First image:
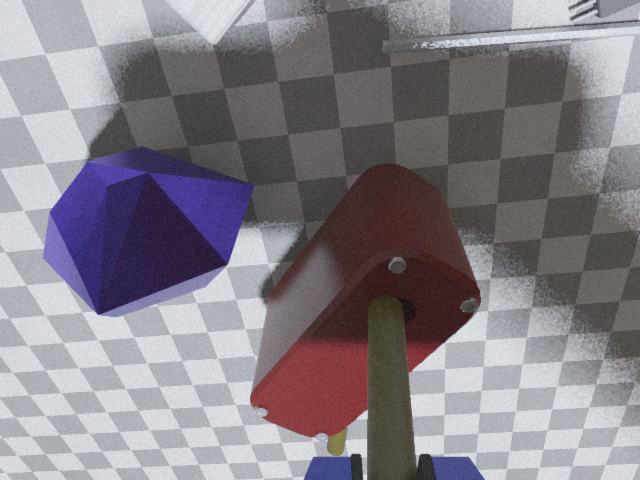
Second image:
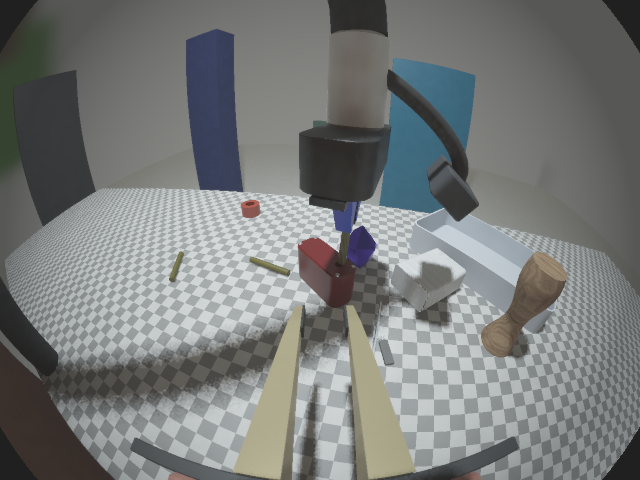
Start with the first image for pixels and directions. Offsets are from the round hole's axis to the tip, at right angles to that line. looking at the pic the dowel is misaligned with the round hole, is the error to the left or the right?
to the left
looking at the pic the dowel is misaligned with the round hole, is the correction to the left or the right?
to the right
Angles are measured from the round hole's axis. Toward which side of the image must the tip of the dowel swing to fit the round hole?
Left
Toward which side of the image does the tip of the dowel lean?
Right
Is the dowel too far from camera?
No
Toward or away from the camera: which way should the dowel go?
Away from the camera
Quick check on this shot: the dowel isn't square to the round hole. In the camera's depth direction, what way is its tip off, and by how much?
Away from the camera, 2°
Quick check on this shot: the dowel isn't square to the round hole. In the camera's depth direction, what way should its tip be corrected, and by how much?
Toward the camera, 2°
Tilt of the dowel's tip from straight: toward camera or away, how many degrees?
Away, 2°
